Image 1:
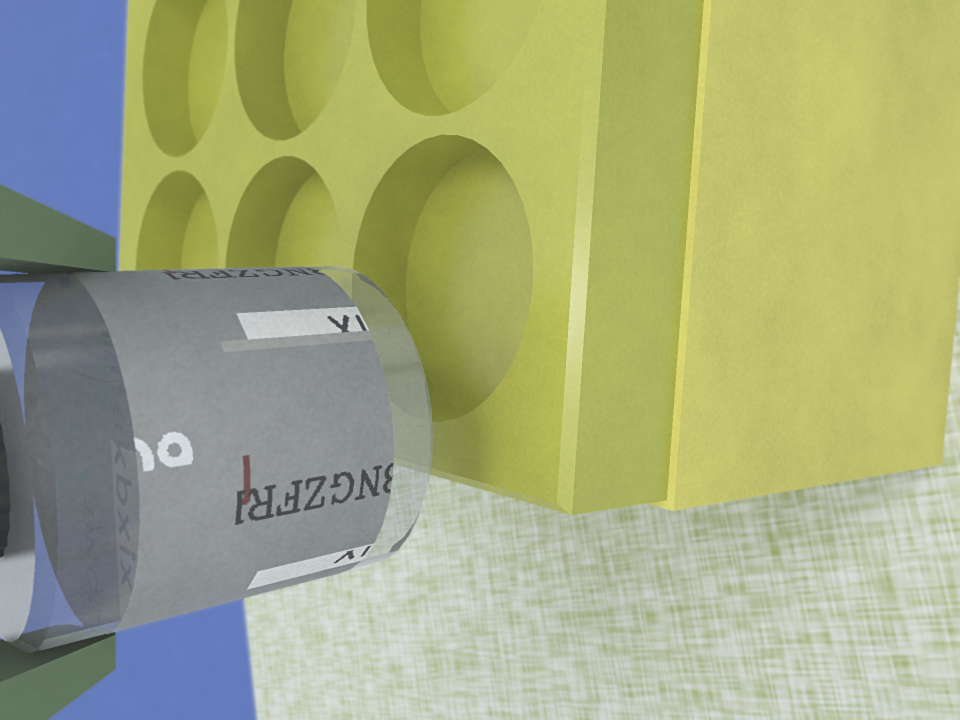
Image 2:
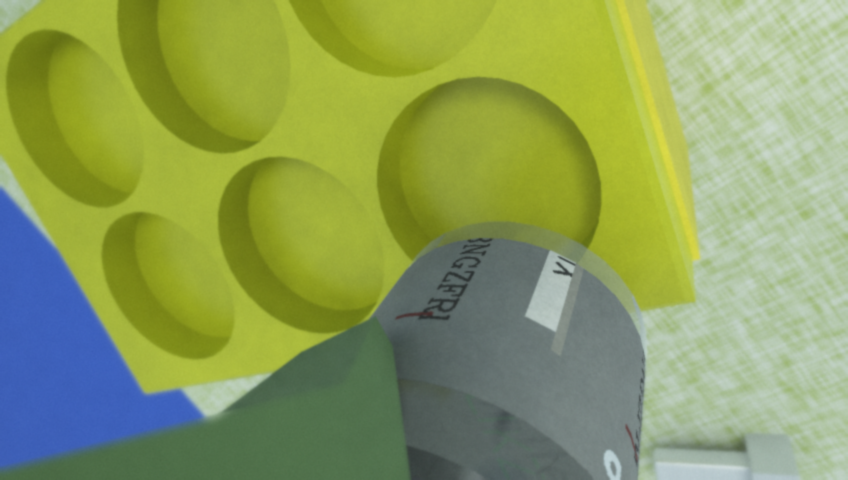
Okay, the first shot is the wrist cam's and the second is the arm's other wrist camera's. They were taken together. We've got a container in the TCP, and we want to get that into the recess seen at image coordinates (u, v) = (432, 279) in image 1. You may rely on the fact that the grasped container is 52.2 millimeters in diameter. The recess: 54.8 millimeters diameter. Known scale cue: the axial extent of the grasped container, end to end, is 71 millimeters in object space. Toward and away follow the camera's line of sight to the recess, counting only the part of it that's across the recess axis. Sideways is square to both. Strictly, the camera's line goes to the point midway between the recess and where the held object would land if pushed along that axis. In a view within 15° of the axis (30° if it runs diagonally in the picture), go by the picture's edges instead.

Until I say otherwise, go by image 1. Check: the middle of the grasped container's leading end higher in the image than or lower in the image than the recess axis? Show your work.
Leading end at x=351, y=414, recess at x=432, y=279
Gap along the axis ≈ 20.5 mm
Pushed straight in, it lands at x=441, y=410
Its miss has a component of 131.4 px down in the image
Scale that way ≈ 5.23 px/mm
Offset = 131.4 / 5.23 = 25.1 mm
=> Lower

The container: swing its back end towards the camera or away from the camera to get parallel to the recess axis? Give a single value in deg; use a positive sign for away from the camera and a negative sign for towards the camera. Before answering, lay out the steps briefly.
If it were straight, the container would be seen about 56° from end-on
It's seen about 59° from end-on
Its back end leans 59 - 56 = 3° away from the camera, so its leading end points towards the camera
=> -3
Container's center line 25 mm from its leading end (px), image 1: x=216, y=433
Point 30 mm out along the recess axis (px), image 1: x=296, y=269
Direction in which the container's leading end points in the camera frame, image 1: [0.77, -0.08, 0.63]
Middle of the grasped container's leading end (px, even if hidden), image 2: x=516, y=326
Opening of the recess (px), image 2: x=481, y=195
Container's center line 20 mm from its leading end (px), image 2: x=491, y=391
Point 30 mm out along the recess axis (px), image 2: x=437, y=246
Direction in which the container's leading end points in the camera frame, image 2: [0.36, -0.47, 0.81]
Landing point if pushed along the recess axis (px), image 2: x=535, y=283
